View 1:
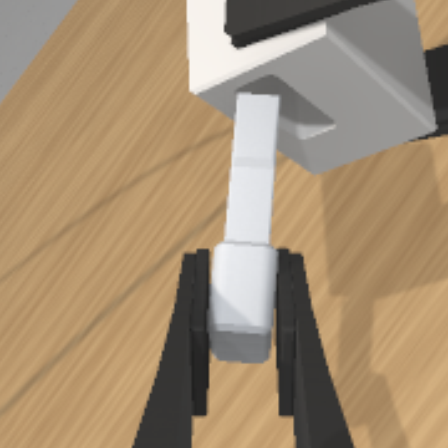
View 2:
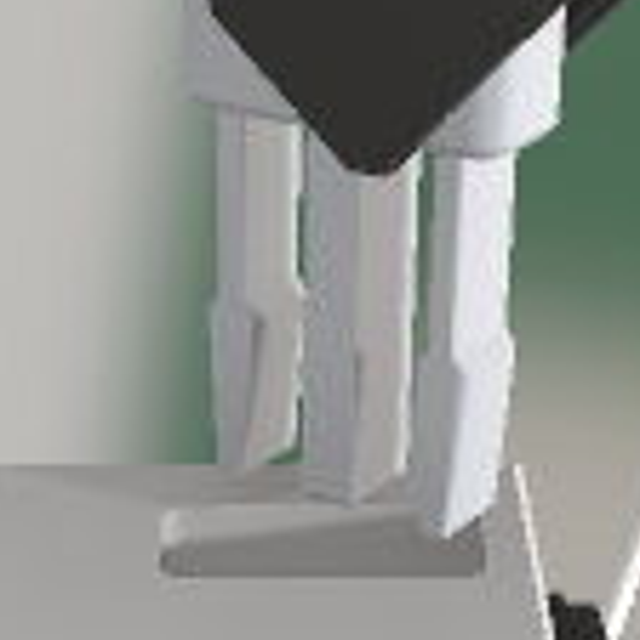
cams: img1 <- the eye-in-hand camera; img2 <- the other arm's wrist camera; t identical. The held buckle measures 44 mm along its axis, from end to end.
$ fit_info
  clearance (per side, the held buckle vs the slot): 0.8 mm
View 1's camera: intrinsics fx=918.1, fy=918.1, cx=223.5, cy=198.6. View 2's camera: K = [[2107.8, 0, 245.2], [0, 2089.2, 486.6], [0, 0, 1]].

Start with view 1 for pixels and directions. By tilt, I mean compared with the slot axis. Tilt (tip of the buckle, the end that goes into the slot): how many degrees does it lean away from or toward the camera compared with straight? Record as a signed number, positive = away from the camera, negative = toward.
-5°
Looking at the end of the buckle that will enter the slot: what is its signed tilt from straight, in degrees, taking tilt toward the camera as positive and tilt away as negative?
5°
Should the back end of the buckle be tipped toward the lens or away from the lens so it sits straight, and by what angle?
Toward the lens, 5°
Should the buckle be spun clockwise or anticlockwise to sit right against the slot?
anticlockwise
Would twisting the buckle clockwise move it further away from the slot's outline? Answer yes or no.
Yes
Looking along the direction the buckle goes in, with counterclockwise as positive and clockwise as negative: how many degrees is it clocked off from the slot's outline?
-35°
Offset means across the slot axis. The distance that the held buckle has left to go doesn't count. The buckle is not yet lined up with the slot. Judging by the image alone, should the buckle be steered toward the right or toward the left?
Toward the right
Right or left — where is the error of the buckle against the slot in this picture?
Left
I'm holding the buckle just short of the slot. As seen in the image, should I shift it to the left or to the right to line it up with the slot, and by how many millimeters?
To the right, 6 mm
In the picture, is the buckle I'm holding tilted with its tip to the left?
No
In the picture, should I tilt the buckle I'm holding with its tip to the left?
Yes
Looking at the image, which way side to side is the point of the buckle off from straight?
Right
